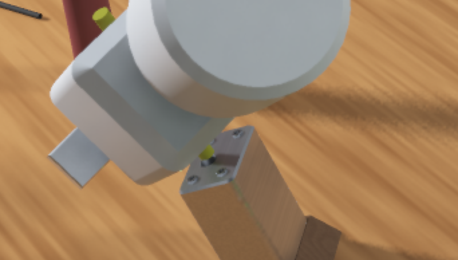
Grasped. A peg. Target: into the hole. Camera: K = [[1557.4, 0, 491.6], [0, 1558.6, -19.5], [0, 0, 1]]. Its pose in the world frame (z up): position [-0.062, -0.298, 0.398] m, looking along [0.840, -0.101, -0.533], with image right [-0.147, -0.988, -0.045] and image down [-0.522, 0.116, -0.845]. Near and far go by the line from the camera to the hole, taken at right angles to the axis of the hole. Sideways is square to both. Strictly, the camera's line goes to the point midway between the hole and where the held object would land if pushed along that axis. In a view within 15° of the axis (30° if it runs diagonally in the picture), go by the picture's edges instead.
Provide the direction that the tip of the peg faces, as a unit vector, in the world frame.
[0.07, -0.35, -0.93]
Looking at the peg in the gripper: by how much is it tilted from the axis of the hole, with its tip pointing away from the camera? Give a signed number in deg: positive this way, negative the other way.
+8
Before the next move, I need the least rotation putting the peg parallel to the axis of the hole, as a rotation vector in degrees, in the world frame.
[2, 8, -3]
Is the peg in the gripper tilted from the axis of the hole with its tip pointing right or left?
right
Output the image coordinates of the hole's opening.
(208, 160)
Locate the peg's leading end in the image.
(206, 154)
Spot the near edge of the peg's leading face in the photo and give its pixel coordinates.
(209, 158)
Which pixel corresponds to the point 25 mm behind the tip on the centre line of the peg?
(172, 108)
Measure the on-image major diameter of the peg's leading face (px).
16
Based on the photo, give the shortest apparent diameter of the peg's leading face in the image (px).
9
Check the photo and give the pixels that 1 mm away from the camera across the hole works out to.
1.3
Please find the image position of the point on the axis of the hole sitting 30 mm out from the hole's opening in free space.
(169, 96)
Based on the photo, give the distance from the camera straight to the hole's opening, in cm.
57.6 cm
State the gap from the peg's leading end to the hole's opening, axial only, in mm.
2
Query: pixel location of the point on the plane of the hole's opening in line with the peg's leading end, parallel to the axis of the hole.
(210, 159)
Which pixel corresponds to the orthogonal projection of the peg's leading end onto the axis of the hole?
(205, 155)
